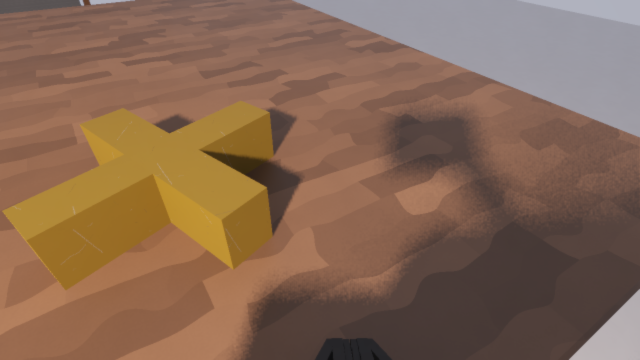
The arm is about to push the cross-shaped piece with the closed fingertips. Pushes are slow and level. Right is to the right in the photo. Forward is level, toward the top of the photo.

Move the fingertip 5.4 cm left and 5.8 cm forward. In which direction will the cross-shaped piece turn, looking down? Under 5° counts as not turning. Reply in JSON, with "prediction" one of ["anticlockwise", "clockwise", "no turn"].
{"prediction": "no turn"}

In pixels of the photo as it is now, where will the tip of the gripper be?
[220, 218]
